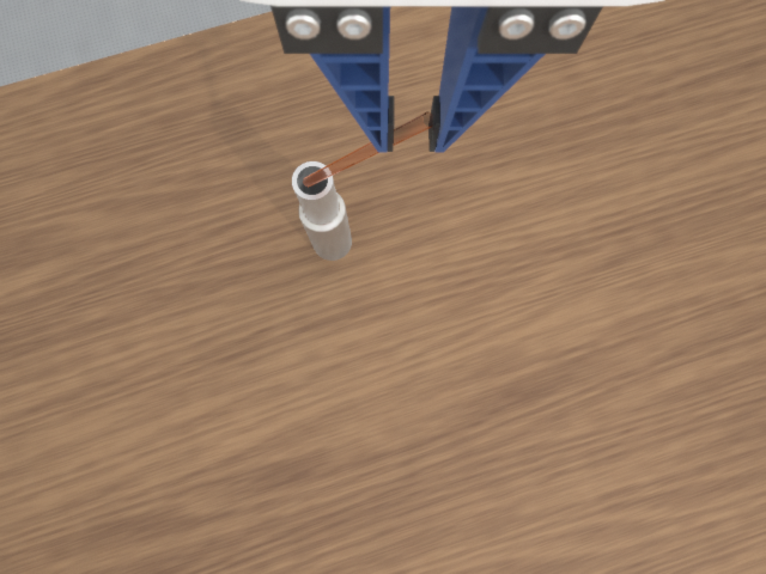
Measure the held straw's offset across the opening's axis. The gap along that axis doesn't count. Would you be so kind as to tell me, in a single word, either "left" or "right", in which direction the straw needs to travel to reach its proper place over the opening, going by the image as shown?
right
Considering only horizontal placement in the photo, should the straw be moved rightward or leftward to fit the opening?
It should be moved rightward.
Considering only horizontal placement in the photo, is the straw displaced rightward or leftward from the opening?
It's displaced leftward.
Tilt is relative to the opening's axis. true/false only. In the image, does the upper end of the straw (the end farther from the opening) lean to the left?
false
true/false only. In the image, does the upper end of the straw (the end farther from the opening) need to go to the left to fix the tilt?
true
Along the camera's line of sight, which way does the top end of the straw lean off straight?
Toward the camera
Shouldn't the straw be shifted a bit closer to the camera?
No
